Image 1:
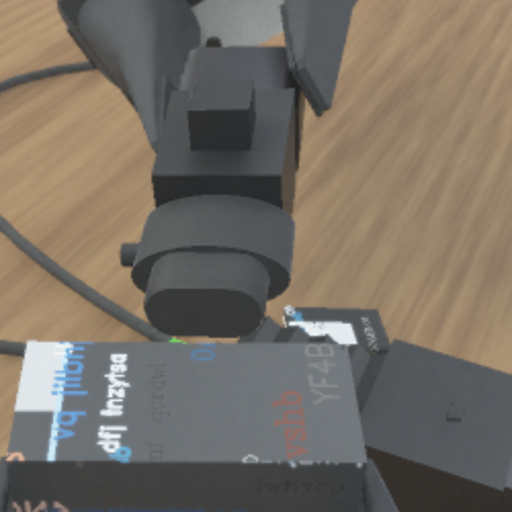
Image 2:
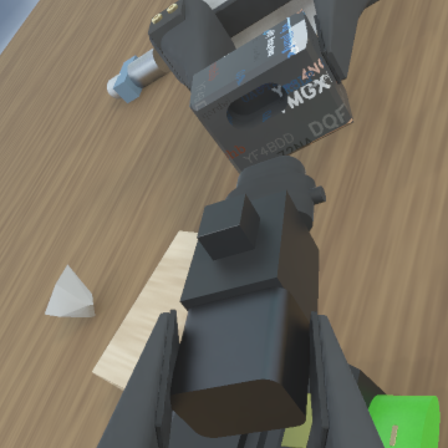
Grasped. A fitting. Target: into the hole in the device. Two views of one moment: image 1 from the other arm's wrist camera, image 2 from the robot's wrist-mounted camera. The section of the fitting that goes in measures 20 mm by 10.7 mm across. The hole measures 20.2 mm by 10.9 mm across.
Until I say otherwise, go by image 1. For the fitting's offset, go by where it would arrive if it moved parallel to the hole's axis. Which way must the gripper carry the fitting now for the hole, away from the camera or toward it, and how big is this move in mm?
Toward the camera, 7.5 mm.
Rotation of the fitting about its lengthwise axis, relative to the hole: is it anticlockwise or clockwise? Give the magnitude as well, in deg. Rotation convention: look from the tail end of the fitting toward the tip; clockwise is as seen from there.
Clockwise, 5°
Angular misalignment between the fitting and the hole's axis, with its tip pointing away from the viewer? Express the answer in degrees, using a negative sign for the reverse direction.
1
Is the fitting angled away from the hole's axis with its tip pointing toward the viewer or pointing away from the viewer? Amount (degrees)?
Away, 1°
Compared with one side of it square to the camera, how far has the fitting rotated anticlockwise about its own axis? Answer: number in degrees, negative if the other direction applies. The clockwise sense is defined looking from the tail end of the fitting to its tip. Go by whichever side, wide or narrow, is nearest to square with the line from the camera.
-12
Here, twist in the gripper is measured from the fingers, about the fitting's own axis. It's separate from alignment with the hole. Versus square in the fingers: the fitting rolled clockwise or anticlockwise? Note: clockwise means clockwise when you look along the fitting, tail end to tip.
Anticlockwise
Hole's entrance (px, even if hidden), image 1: (204, 391)
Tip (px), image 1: (203, 313)
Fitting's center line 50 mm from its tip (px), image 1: (234, 149)
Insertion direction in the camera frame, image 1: [0.01, 0.70, -0.72]
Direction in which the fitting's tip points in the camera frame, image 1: [-0.12, 0.71, -0.69]
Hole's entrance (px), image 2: (257, 107)
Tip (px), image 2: (271, 175)
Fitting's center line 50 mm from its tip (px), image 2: (251, 310)
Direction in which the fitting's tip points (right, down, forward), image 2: [0.12, -0.73, 0.67]
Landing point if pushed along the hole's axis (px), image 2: (269, 126)
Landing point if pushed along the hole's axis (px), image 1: (204, 430)
